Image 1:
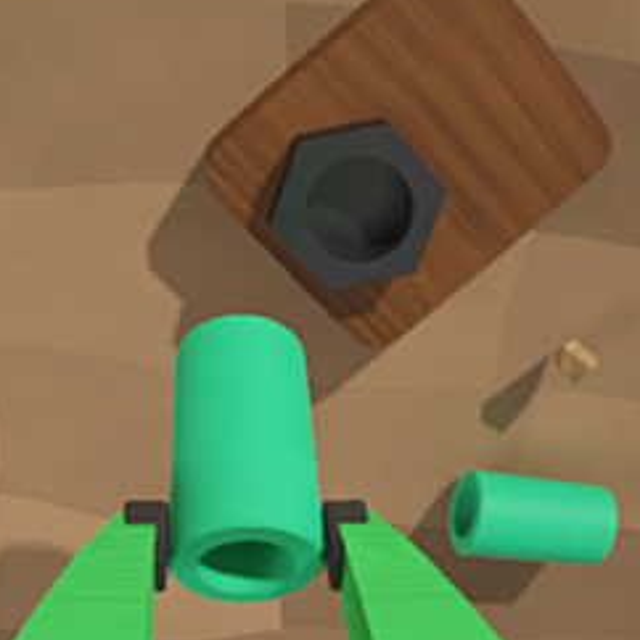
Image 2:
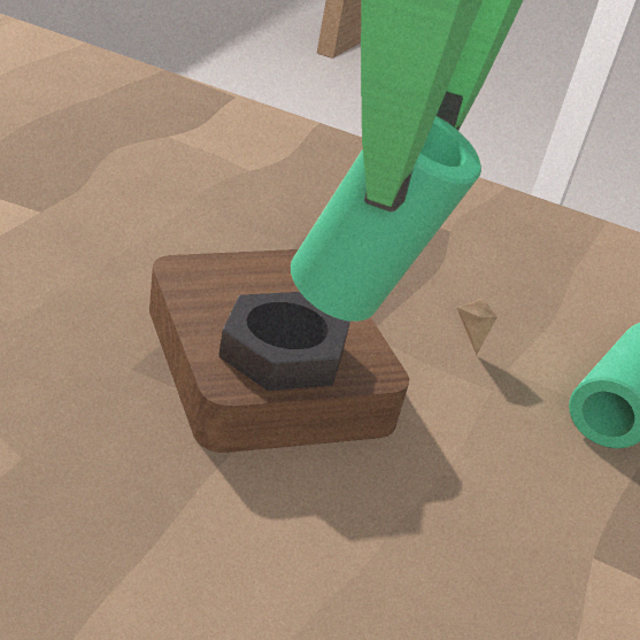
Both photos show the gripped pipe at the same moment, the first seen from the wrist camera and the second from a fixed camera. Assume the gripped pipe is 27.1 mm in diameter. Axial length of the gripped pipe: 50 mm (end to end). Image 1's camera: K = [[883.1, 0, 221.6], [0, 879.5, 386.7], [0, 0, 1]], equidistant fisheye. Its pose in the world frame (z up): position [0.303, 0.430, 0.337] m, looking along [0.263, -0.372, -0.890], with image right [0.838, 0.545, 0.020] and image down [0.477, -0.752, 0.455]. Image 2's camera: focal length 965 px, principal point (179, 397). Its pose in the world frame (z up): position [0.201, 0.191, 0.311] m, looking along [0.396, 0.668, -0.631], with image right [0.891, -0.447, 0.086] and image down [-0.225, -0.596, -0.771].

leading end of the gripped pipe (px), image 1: (239, 363)
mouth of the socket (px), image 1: (360, 210)
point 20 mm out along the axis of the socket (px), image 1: (374, 234)
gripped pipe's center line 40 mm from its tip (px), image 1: (245, 522)
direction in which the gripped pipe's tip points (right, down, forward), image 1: [-0.01, -0.72, 0.69]
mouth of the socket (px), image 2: (287, 324)
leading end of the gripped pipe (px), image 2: (334, 284)
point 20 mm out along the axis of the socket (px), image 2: (297, 273)
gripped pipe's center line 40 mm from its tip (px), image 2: (412, 172)
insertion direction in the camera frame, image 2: [-0.09, 0.77, 0.63]
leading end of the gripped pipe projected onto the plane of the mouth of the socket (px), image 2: (309, 397)
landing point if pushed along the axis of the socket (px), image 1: (233, 294)

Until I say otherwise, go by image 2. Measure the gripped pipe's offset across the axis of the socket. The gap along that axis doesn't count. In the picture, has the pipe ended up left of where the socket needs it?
No

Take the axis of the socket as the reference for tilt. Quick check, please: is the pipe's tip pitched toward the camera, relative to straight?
No

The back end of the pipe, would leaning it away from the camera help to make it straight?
Yes

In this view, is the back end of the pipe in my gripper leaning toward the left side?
No

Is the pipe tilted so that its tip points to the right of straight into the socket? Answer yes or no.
no

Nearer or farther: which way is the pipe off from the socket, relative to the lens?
Nearer

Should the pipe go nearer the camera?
No
